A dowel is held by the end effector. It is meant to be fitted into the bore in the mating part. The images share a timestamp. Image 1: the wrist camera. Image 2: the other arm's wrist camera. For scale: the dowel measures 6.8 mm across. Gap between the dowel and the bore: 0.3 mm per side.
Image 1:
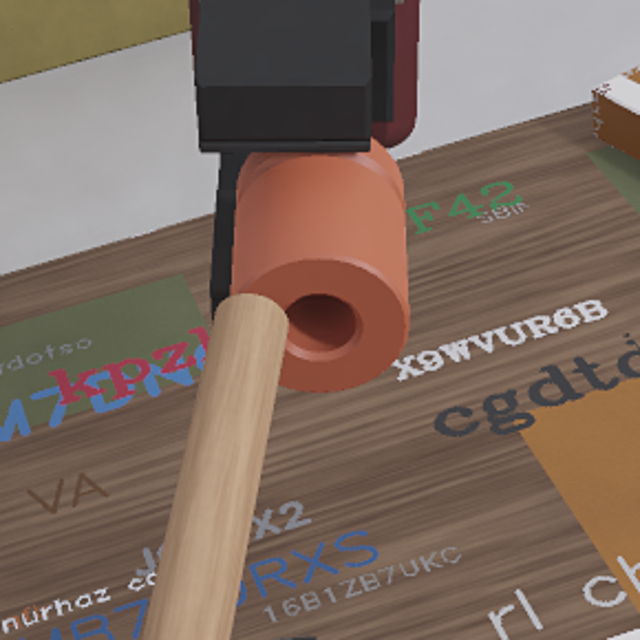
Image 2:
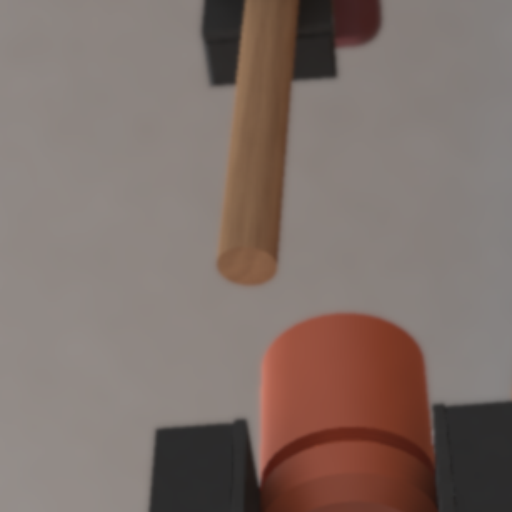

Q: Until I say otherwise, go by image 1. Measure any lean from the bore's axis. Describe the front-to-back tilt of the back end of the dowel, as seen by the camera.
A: Leaning away from the camera
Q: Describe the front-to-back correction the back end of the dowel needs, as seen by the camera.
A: Leaning toward the camera
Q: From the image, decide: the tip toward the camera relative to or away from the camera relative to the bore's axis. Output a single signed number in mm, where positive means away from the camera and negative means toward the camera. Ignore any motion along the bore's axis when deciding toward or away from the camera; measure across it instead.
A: -10
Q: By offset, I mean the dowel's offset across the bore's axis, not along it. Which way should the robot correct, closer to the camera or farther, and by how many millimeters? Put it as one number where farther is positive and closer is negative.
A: +10 mm
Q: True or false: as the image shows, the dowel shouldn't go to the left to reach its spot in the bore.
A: True
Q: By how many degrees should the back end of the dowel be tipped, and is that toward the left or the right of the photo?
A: 6°, toward the right.
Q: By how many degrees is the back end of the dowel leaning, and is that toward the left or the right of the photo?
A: 6°, toward the left.
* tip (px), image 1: (251, 321)
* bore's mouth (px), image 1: (319, 327)
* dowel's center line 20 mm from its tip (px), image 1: (217, 485)
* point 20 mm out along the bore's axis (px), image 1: (318, 468)
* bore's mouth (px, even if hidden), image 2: (344, 367)
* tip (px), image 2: (247, 266)
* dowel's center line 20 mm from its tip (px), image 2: (258, 140)
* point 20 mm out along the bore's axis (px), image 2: (339, 246)
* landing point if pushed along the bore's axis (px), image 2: (245, 337)
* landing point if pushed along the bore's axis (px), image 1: (255, 246)
